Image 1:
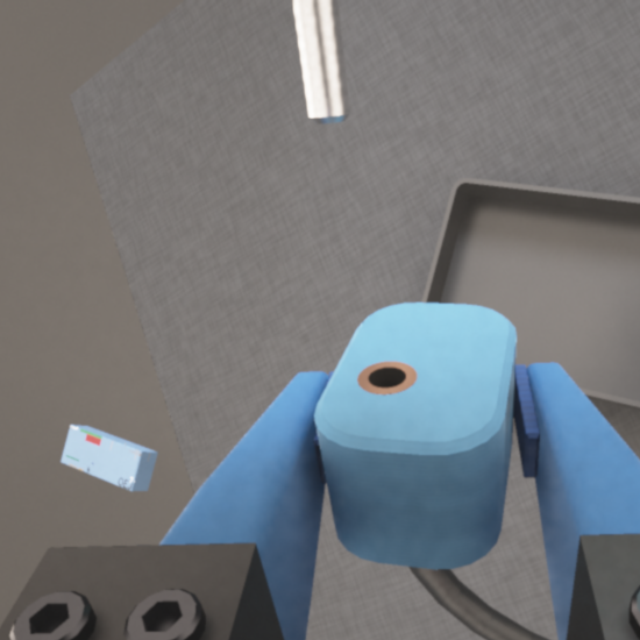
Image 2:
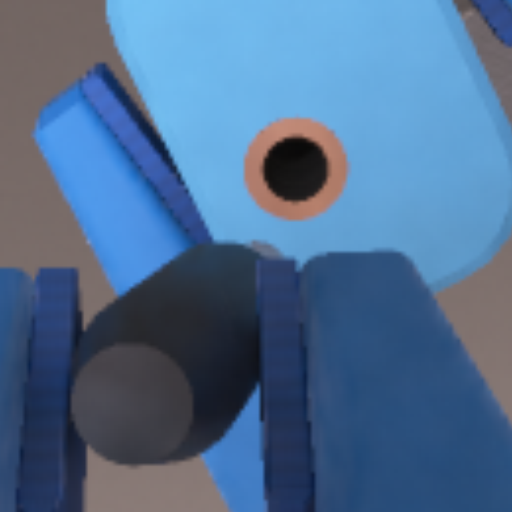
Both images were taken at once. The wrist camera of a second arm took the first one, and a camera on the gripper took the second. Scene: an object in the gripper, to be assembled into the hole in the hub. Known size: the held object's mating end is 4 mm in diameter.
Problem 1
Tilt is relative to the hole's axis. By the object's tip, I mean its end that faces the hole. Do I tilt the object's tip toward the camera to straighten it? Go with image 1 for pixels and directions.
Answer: No.

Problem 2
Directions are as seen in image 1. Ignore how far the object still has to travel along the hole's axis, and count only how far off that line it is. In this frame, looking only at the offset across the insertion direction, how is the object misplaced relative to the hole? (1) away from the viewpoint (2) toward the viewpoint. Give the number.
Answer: 1

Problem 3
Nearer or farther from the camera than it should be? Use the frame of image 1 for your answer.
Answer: farther

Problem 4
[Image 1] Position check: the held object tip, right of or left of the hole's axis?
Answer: Left

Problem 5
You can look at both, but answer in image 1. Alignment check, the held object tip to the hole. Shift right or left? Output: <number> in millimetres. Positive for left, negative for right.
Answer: -3
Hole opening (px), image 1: (387, 377)
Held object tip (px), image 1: (330, 122)
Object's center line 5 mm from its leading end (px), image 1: (322, 62)
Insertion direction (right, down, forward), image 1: [0.06, 0.80, 0.60]
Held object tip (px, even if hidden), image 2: (256, 275)
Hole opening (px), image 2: (295, 169)
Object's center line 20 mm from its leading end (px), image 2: (215, 317)
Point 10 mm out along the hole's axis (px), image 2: (299, 194)
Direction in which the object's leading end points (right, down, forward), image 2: [0.17, -0.17, 0.97]
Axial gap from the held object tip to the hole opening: 29 mm
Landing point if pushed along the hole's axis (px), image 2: (253, 187)
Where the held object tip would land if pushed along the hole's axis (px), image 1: (362, 375)
